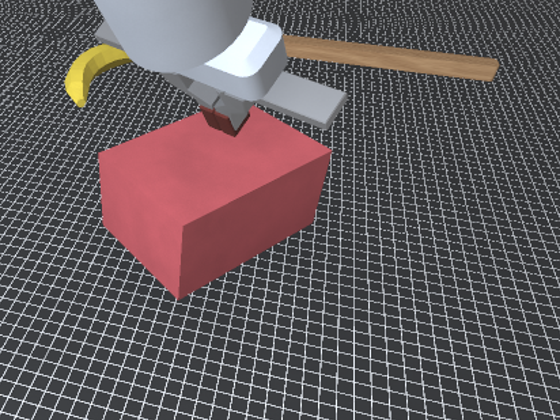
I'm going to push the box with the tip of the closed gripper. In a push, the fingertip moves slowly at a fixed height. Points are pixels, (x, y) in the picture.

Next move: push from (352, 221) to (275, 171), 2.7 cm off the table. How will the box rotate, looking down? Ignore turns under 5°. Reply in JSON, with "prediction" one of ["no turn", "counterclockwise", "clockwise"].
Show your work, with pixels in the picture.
In the picture, it goes mostly left.
The center of mass is at (210, 189). Projected to the push's height, it's at (210, 194).
The push's line passes above the center of mass.
Pushing left, above the center of mass, turns it counterclockwise.
Answer: {"prediction": "counterclockwise"}
